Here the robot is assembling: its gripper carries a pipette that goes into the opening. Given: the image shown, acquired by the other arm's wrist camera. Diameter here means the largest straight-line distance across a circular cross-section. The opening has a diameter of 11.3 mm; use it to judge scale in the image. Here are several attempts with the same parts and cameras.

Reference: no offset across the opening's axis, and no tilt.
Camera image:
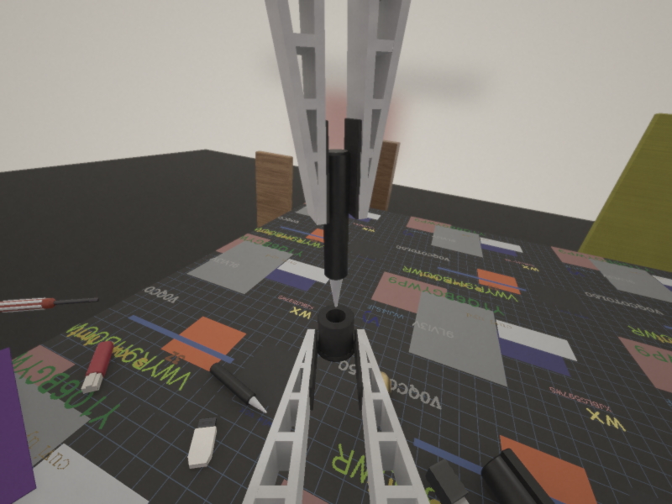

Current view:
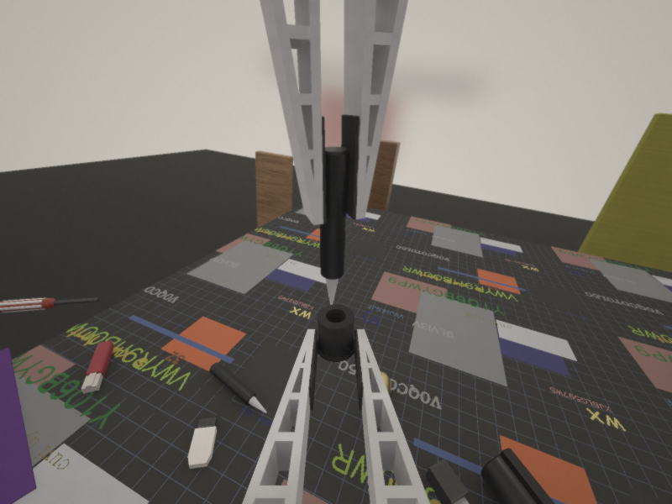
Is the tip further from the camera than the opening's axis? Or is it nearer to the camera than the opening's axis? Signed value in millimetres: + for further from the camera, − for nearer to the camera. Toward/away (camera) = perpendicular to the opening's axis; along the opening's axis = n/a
0.0

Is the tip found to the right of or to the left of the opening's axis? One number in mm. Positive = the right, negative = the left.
-2.4

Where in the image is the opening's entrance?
(336, 315)

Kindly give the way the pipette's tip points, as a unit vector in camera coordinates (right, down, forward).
[-0.02, 0.85, 0.52]
